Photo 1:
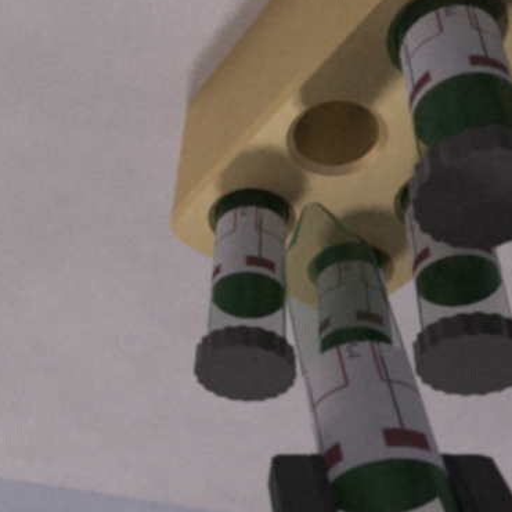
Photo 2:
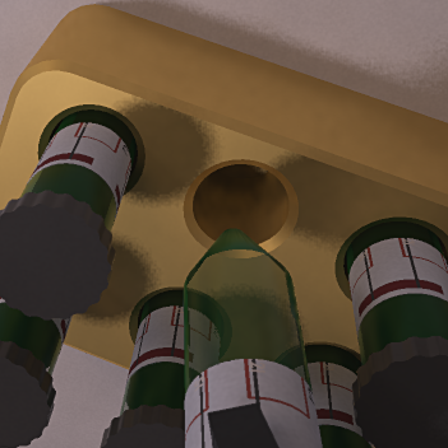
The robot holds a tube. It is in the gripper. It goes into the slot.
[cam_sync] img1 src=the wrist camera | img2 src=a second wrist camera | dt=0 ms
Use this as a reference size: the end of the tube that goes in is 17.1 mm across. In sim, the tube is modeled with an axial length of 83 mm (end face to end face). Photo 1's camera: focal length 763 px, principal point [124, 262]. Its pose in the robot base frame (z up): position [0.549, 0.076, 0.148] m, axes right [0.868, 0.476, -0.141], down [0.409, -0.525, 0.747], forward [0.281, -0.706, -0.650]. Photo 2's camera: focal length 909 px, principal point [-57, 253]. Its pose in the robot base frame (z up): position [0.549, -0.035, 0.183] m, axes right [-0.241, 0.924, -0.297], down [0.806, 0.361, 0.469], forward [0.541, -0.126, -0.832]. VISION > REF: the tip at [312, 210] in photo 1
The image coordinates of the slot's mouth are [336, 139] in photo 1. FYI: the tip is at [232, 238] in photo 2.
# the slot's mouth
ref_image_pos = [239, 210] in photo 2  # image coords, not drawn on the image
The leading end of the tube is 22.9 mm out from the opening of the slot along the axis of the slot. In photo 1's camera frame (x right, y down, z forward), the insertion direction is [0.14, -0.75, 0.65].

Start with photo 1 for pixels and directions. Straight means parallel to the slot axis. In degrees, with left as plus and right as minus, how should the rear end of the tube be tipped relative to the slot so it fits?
+9°
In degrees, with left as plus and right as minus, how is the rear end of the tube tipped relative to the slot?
-9°
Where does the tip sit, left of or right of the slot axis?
left
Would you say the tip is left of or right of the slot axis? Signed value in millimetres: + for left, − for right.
5.4
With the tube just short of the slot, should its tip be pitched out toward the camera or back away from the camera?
Out toward the camera
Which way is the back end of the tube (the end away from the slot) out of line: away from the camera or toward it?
Toward it
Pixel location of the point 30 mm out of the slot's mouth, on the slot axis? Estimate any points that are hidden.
[342, 238]
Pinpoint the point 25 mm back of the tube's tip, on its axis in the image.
[337, 302]
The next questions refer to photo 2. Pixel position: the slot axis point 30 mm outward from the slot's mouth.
[235, 285]
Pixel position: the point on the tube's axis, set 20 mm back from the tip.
[239, 310]
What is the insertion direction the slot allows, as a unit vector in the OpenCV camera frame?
[0.30, -0.47, 0.83]
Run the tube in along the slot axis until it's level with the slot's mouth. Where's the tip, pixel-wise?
[236, 185]
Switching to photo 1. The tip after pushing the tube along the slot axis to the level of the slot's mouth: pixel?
[310, 137]
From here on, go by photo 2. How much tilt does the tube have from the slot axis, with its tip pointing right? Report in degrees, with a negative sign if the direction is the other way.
-5
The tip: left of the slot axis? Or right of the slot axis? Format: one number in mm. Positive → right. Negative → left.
-0.9
